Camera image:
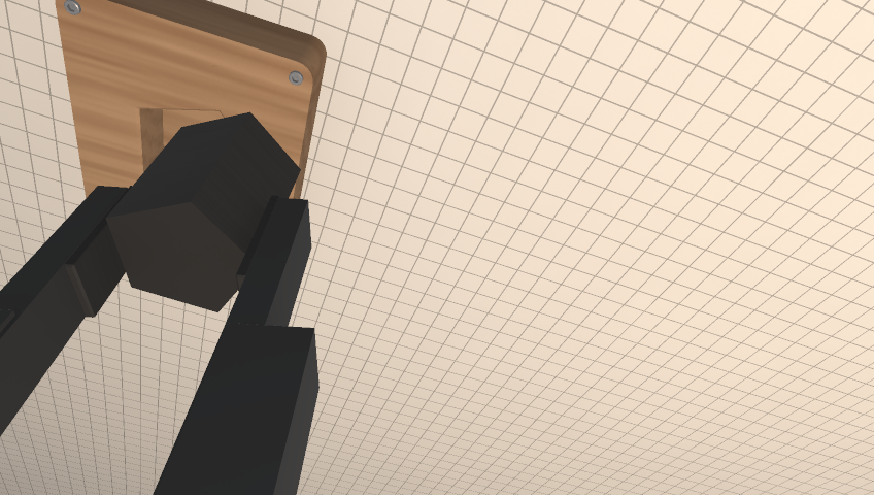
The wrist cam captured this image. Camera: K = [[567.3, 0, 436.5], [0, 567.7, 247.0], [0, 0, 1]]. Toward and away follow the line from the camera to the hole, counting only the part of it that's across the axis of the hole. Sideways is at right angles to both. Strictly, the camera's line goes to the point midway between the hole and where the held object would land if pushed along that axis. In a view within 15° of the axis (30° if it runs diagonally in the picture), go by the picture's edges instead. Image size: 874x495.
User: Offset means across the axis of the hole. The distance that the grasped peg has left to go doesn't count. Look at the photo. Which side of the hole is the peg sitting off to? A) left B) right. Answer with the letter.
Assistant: B
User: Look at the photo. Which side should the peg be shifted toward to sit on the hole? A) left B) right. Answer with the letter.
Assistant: A
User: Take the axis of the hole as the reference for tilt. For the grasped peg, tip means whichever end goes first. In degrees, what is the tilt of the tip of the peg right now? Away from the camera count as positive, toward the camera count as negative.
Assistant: +4°
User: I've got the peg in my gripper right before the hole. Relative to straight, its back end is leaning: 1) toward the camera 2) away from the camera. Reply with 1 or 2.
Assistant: 1
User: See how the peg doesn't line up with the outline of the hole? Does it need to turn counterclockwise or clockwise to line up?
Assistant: clockwise
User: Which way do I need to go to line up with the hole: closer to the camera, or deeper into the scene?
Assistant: Deeper into the scene.
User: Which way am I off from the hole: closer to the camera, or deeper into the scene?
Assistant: Closer to the camera.
